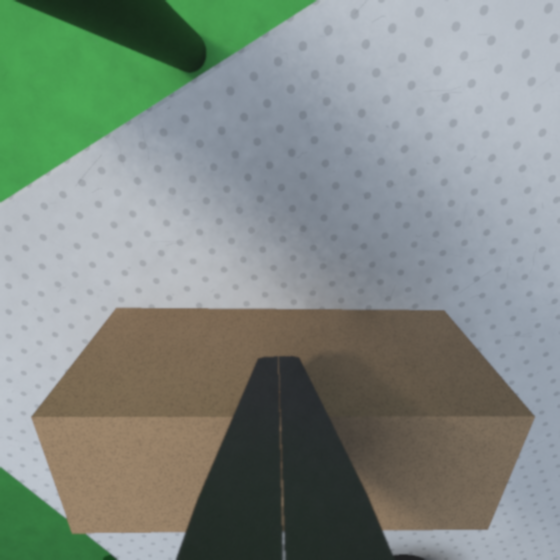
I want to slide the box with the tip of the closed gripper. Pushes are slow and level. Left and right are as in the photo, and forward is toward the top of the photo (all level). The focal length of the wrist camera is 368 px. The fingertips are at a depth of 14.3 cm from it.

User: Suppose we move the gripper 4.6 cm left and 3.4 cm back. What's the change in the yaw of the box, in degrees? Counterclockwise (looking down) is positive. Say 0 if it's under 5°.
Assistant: 12

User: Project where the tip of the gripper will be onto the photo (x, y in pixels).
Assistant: (170, 425)

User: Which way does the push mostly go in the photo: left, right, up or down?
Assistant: left

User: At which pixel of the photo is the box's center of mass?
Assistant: (282, 407)

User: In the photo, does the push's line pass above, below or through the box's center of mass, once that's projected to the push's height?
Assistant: Above it

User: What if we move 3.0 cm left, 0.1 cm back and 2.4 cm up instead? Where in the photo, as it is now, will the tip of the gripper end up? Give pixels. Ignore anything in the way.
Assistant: (186, 409)

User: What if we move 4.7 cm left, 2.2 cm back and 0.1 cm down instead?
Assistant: (163, 404)
